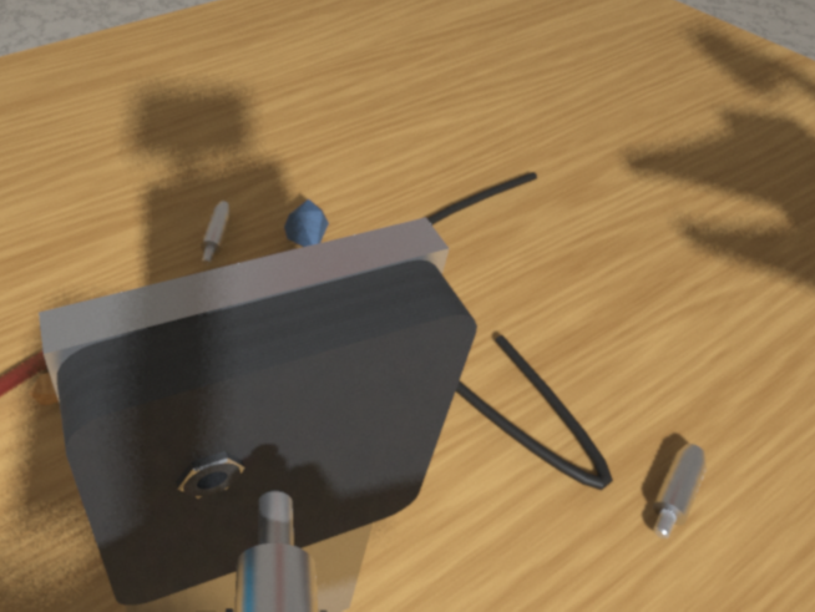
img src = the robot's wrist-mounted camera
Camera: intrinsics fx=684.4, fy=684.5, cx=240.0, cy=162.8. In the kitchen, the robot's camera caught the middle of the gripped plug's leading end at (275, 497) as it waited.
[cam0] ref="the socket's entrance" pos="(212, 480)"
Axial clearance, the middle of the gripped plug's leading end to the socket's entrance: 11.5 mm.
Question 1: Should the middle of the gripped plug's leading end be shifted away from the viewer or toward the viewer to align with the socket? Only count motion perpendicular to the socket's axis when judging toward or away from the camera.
away
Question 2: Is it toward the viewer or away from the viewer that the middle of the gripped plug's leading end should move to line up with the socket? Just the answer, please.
away
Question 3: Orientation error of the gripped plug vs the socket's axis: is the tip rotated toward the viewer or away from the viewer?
away
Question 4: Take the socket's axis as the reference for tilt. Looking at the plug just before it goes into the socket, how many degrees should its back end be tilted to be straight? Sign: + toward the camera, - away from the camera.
-12°
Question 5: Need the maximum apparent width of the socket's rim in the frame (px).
32 px
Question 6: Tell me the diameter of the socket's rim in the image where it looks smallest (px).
14 px
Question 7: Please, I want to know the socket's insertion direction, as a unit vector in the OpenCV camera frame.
[-0.31, -0.61, 0.73]
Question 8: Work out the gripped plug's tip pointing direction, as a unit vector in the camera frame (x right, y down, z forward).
[0.03, -0.51, 0.86]
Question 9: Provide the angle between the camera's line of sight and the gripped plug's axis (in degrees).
57°
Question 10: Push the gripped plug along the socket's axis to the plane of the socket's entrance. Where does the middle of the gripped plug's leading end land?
(252, 434)
